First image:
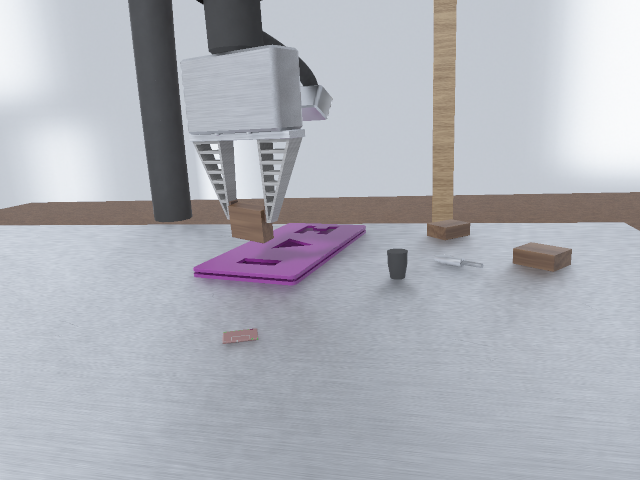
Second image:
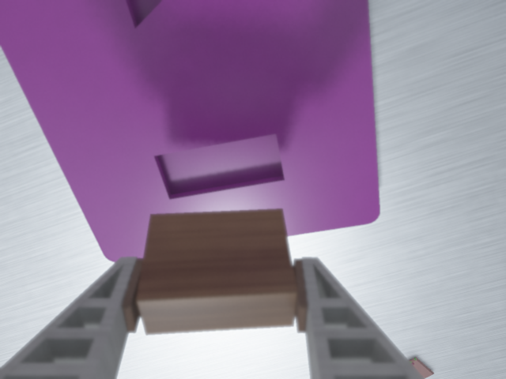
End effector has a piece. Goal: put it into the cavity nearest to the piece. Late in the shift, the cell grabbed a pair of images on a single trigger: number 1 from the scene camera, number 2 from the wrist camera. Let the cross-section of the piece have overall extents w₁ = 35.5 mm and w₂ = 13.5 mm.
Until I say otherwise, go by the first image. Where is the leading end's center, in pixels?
(252, 237)

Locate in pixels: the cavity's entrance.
(259, 261)

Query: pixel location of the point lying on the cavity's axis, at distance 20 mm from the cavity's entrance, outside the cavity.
(257, 239)

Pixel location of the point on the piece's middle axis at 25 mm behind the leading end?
(249, 210)

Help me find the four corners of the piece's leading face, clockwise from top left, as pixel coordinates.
(232, 237), (242, 232), (273, 238), (263, 243)

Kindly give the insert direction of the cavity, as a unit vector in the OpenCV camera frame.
[0.05, 0.97, 0.24]

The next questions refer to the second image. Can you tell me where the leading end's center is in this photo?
(218, 228)

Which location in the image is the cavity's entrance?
(220, 168)

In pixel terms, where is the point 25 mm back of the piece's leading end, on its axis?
(219, 302)

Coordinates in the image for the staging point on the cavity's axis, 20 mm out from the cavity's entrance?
(215, 203)

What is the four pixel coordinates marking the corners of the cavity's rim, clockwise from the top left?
(153, 156), (276, 134), (284, 180), (169, 199)

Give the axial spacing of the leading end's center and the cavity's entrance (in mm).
23 mm

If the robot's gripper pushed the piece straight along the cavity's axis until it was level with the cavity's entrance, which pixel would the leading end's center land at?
(223, 185)

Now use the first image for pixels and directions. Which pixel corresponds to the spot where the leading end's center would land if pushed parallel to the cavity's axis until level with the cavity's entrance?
(255, 263)

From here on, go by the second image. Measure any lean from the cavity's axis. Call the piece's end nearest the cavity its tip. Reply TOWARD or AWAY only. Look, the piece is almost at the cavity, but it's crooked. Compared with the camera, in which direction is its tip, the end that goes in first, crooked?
TOWARD

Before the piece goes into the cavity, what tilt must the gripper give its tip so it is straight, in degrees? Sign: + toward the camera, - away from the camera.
-6.4°

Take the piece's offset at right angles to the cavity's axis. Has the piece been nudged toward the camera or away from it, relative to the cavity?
Away from it

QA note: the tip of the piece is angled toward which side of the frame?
Left

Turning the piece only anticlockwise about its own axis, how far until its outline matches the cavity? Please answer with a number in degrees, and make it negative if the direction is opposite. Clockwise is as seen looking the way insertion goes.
11.3

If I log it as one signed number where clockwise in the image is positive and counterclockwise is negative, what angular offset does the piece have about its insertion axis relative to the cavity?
11.3°

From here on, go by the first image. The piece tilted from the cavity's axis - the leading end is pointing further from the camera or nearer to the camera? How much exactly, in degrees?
Further, 8.0°

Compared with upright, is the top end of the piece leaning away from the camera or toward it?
toward

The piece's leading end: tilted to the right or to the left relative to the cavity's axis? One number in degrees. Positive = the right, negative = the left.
1.6

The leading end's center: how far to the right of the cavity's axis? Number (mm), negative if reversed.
-4

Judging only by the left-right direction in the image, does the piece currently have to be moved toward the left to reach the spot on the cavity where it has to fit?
No
